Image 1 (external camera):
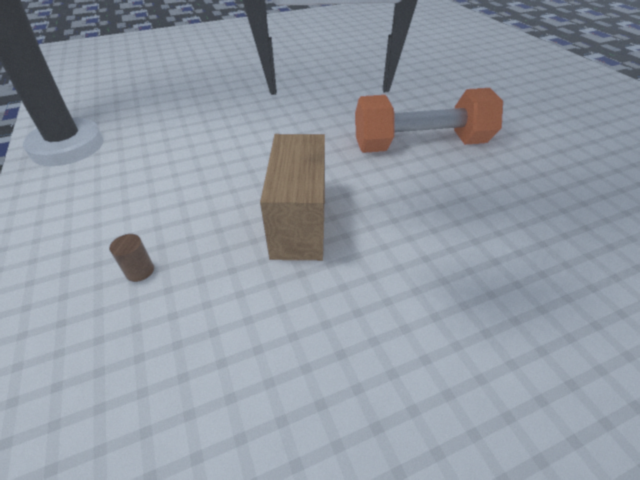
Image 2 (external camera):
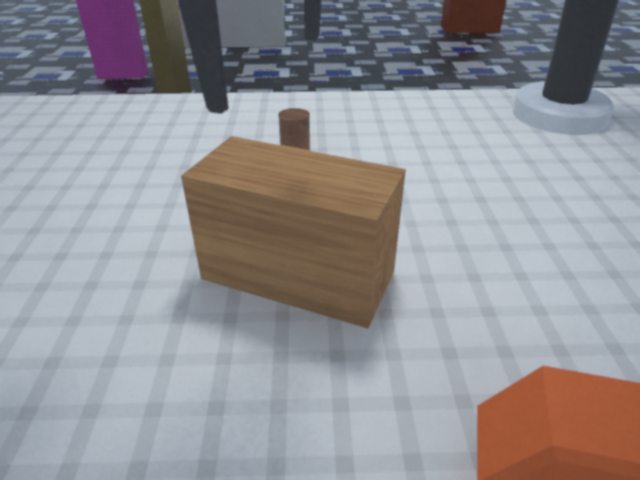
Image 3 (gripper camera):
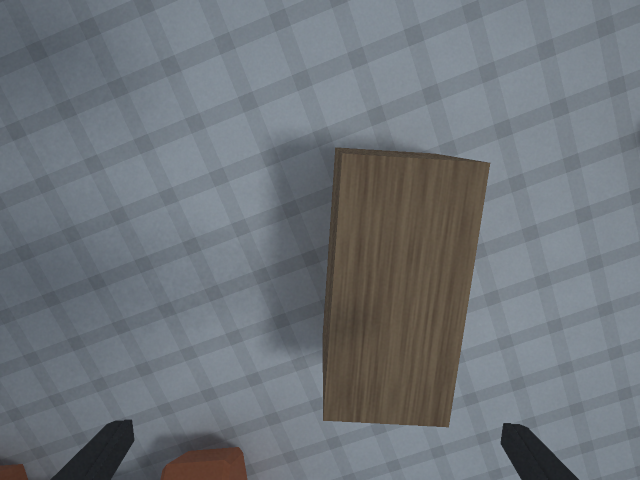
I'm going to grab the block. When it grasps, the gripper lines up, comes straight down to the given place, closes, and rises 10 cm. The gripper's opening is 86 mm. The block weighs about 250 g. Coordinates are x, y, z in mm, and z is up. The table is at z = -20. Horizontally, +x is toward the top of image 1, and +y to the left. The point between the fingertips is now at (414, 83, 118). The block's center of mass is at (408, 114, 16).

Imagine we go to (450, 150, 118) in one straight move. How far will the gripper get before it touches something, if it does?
All the way
